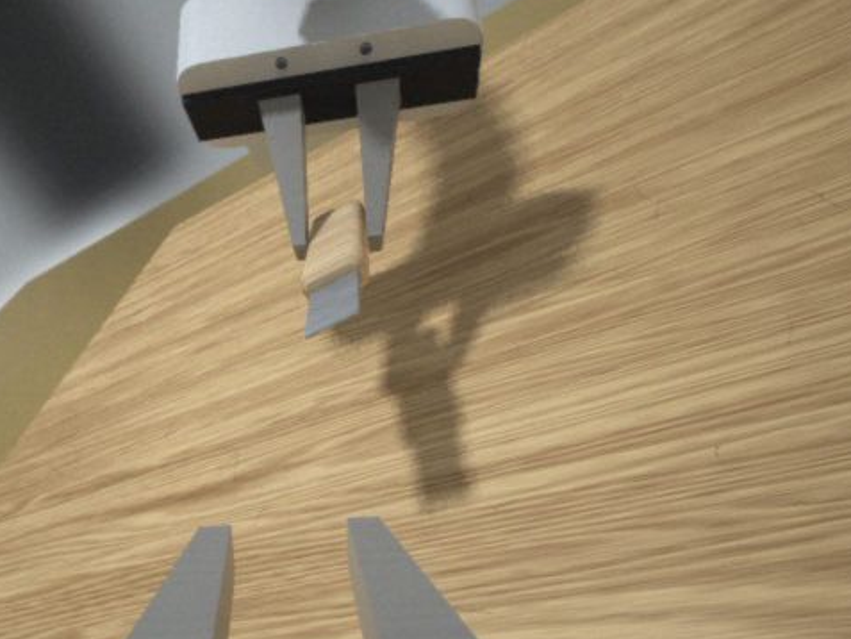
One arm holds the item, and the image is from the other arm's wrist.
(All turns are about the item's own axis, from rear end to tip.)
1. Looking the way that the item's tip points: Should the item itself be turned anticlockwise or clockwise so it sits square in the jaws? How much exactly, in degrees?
anticlockwise, 21°
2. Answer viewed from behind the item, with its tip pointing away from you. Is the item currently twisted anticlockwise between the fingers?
no
